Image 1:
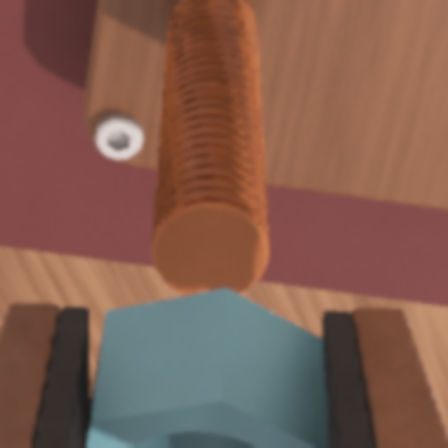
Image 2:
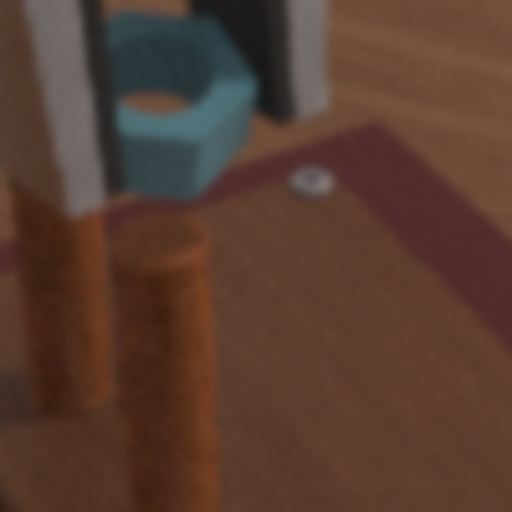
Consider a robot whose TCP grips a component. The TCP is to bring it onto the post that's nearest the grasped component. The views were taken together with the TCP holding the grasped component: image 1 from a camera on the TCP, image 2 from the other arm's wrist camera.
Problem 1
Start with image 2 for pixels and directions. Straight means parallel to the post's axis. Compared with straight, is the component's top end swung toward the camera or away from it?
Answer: The top end is swung toward the camera.

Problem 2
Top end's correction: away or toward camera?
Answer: away

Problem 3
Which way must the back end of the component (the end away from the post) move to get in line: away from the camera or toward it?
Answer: Away from the camera

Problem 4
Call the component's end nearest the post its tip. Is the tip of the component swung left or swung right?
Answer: It's swung left.
